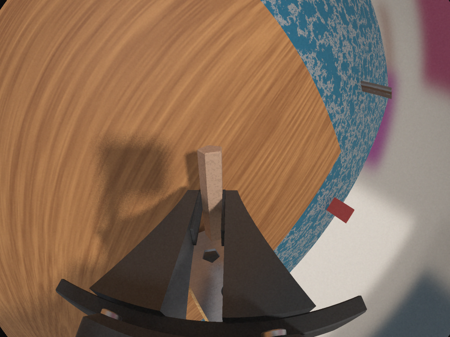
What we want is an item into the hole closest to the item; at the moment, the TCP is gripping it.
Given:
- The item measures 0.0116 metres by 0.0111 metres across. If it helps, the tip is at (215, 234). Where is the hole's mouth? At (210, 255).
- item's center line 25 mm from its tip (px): (213, 203)
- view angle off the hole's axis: 33.4 deg
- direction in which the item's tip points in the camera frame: [0.00, 0.90, 0.44]
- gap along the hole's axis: 22 mm
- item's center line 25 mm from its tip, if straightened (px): (212, 204)
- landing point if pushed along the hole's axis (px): (217, 253)
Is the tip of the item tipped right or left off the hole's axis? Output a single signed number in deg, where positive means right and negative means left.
-1.2
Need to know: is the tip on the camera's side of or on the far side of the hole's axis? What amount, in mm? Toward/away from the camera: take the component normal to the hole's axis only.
0 mm
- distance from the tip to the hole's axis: 5 mm
